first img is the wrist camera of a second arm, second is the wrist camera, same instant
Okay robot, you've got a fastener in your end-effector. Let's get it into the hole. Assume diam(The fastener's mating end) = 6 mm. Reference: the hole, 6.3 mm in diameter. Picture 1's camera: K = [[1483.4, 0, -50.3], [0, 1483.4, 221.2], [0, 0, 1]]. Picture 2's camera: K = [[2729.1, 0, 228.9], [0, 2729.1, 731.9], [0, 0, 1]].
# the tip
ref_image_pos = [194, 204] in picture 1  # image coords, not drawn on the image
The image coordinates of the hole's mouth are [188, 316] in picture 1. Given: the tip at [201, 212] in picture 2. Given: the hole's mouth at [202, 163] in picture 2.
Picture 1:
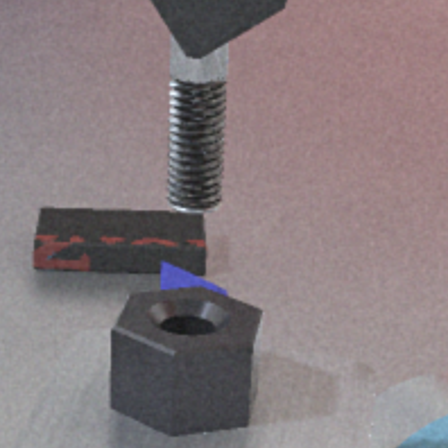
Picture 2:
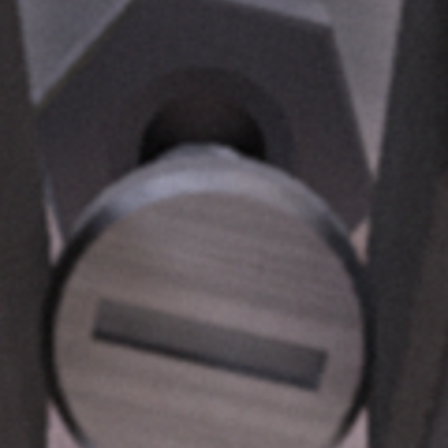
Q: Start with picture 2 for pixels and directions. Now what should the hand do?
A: It's lined up and straight, so slide it straight in.
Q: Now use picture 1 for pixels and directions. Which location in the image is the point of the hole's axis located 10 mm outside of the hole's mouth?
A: [192, 232]
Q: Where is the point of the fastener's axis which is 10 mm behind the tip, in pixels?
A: [197, 114]
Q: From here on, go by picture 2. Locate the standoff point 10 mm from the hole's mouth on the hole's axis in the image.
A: [201, 198]
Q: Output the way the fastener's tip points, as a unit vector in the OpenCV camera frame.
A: [-0.02, -0.34, 0.94]
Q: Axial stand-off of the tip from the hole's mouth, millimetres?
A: 13.2 mm
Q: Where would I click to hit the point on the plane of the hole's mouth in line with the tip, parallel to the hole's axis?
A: [202, 165]
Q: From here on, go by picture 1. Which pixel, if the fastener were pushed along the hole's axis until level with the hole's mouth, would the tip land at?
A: [188, 316]
